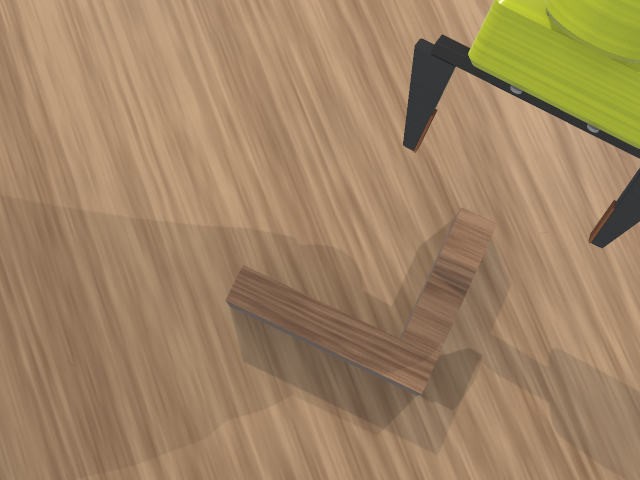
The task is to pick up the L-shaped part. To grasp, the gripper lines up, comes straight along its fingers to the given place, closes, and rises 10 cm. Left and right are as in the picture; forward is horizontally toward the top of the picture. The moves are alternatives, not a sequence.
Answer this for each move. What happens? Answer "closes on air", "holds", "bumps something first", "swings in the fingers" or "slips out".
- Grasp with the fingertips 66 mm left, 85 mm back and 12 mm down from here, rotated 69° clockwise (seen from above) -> closes on air
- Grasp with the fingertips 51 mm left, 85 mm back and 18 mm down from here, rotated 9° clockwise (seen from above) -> closes on air
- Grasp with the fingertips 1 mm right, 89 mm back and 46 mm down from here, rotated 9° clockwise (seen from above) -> bumps something first
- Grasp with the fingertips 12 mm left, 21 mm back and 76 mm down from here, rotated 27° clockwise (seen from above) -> bumps something first
